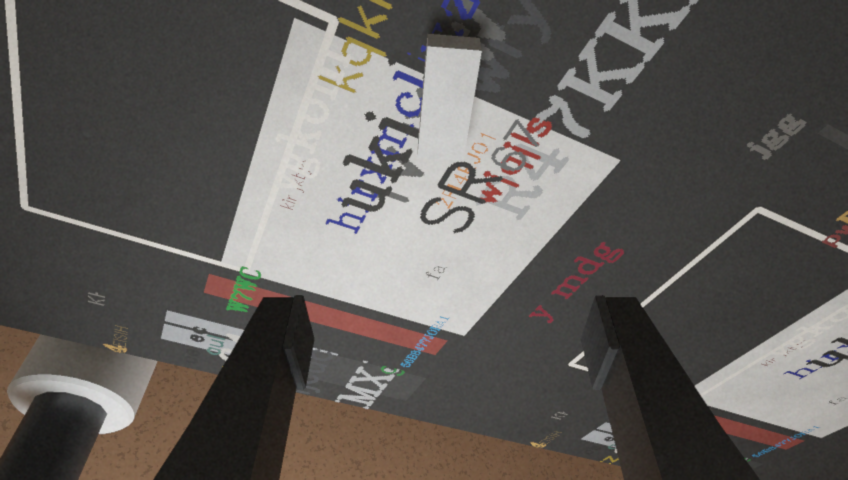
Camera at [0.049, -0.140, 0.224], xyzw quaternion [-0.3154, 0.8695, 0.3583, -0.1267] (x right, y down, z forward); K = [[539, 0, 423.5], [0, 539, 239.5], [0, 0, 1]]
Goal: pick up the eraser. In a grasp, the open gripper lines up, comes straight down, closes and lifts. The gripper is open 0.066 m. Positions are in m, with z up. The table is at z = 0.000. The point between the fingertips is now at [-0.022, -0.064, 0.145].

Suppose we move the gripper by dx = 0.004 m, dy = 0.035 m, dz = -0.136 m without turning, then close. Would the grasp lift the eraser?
No.

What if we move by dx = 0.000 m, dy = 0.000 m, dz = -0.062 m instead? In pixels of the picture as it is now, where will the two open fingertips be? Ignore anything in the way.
[339, 161] and [546, 161]

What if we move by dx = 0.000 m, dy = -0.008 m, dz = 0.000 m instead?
[327, 300] and [614, 301]

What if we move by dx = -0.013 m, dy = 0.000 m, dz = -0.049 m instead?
[368, 207] and [579, 207]

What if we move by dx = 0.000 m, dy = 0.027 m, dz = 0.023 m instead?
[234, 449] and [515, 450]

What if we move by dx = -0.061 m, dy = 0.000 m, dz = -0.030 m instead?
[485, 317] and [686, 318]

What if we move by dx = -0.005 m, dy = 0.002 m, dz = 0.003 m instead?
[321, 339] and [596, 339]

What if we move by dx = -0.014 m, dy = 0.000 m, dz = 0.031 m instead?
[343, 460] and [659, 461]

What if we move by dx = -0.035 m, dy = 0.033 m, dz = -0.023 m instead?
[359, 349] and [559, 349]
